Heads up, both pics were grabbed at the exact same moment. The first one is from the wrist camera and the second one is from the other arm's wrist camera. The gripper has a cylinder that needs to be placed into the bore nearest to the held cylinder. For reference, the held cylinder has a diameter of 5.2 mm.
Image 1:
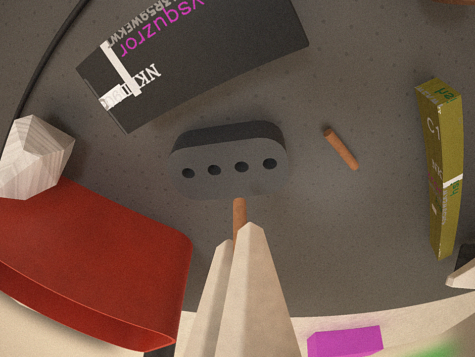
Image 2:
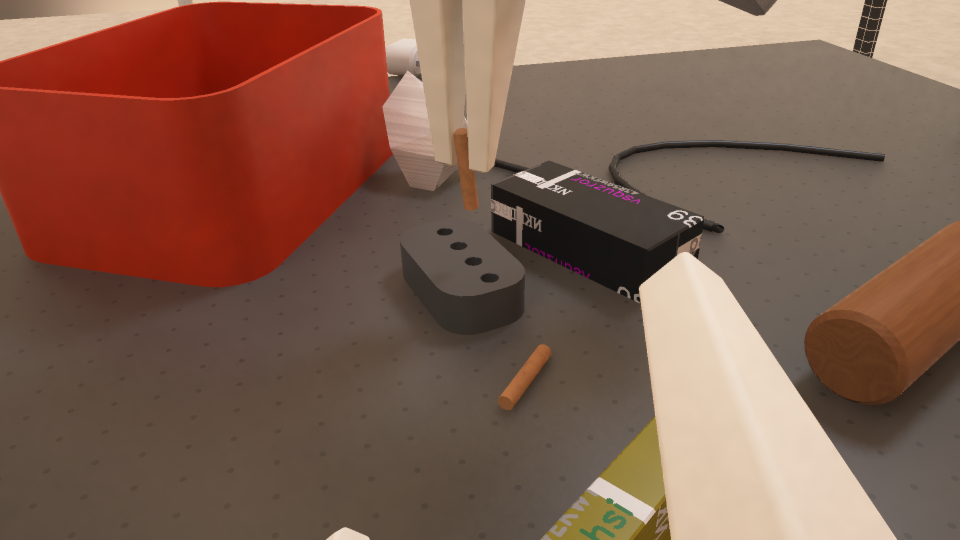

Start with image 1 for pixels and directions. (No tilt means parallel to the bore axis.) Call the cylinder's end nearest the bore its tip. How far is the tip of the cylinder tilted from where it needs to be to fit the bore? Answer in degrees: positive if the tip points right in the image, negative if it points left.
-4°
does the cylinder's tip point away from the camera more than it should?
no
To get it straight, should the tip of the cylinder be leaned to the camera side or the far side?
Lean it 6° to the far side.
